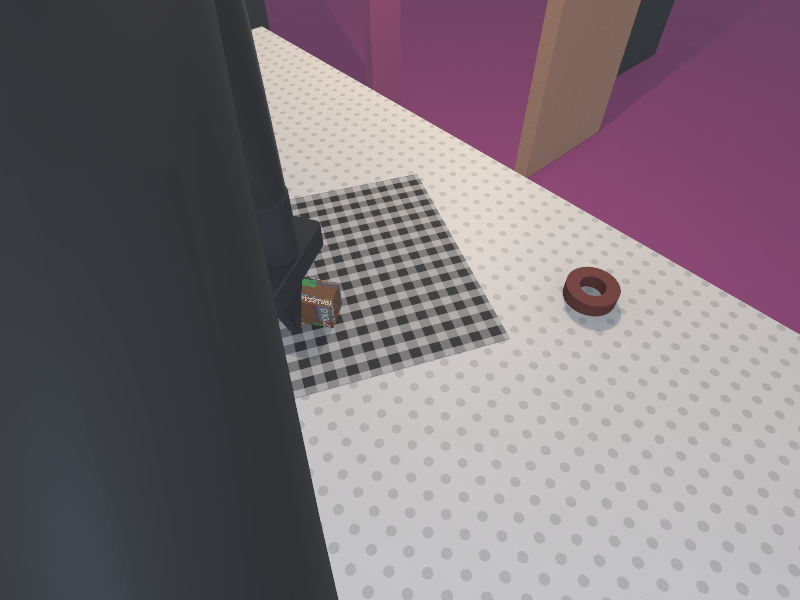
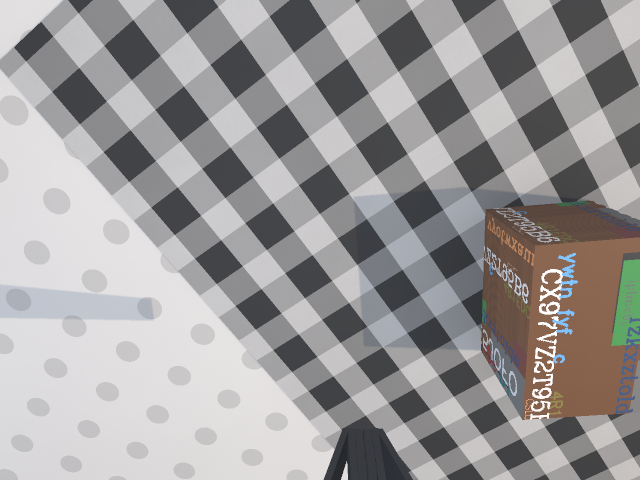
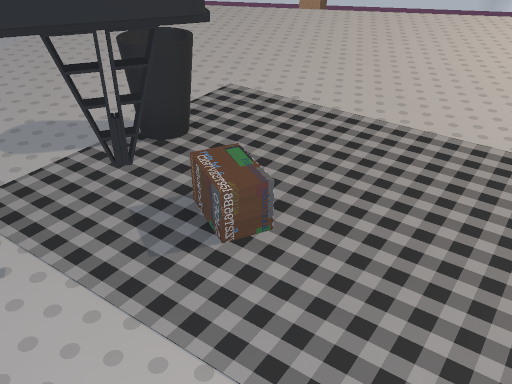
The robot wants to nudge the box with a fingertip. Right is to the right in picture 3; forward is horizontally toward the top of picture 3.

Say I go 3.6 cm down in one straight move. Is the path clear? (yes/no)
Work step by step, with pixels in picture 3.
Path of the gripper's tip: (122, 162) to (131, 213)
Height above the table: 6.4 cm to 2.8 cm
Nothing is in the way.
Answer: yes
